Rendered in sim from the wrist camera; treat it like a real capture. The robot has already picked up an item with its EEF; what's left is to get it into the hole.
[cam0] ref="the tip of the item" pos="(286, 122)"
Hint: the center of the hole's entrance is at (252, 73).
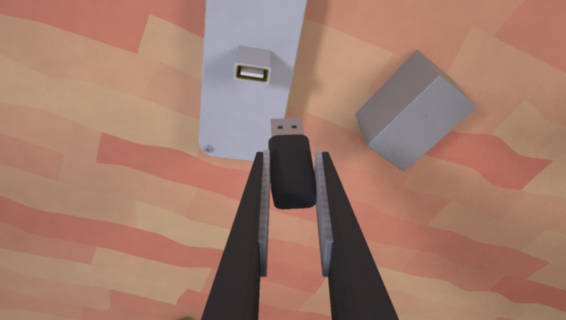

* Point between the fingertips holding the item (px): (292, 166)
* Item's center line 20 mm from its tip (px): (290, 157)
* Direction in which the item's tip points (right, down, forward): [-0.07, -0.69, 0.72]
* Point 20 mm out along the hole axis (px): (250, 94)
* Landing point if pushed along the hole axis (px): (284, 95)
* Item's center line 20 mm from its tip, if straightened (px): (287, 151)
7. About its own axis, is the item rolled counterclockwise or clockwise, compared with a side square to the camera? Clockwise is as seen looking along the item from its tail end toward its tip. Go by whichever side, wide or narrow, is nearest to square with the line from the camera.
Clockwise
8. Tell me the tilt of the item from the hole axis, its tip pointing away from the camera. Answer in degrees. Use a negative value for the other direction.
-8
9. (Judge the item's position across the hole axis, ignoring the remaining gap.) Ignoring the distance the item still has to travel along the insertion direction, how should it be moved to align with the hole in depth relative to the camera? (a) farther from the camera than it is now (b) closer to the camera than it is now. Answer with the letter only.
b
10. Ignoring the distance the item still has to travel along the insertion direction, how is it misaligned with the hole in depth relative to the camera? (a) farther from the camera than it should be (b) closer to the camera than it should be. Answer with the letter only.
a
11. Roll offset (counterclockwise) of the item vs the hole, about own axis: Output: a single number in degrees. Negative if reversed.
10
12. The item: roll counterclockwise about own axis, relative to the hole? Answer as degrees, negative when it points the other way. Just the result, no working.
10
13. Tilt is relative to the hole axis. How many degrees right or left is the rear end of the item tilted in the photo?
3° right.
